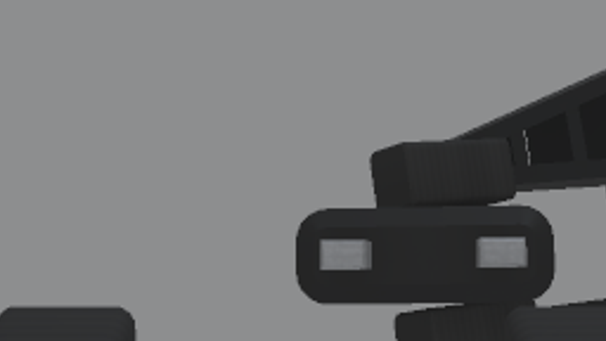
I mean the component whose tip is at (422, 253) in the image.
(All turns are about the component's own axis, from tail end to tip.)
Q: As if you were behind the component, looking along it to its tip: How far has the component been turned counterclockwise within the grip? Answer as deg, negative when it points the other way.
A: 7.5
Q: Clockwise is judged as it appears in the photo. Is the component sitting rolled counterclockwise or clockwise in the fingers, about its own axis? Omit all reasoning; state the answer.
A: Clockwise
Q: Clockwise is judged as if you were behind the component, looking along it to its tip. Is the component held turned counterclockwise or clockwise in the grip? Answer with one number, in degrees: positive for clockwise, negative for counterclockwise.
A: -7.5
